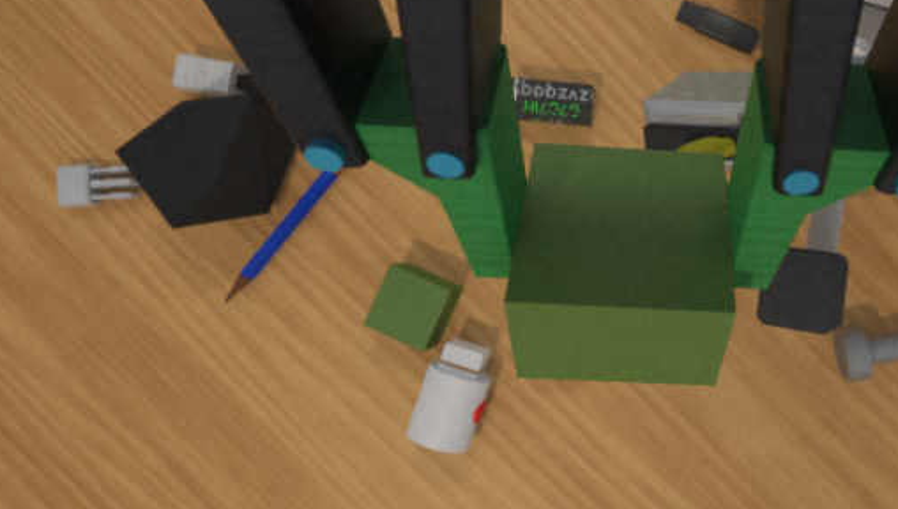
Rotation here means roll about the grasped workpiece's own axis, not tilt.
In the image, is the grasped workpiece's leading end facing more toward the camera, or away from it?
away
